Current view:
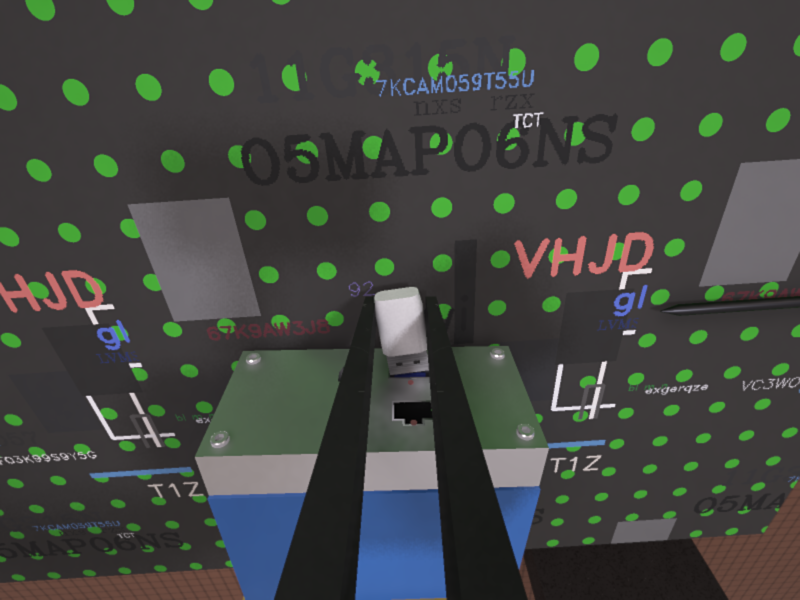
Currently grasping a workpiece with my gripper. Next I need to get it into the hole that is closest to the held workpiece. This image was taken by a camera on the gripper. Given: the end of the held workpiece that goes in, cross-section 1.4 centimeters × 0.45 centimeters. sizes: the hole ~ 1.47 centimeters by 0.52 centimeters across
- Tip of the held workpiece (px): (409, 369)
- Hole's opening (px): (409, 372)
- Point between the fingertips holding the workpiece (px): (400, 307)
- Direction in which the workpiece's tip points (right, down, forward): [0.16, 0.90, 0.40]
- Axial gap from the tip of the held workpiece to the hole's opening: 1 mm
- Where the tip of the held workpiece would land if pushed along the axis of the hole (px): (409, 372)
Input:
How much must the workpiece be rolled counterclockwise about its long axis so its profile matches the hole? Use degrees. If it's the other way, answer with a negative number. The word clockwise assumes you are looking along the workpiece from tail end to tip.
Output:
+2
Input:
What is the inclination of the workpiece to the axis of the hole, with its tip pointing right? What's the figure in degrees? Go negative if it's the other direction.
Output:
+9
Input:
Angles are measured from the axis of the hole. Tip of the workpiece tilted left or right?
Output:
Right
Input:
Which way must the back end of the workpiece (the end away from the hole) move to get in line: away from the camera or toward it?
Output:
Toward it
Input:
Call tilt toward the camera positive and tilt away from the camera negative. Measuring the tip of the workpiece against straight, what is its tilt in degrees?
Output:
+6°
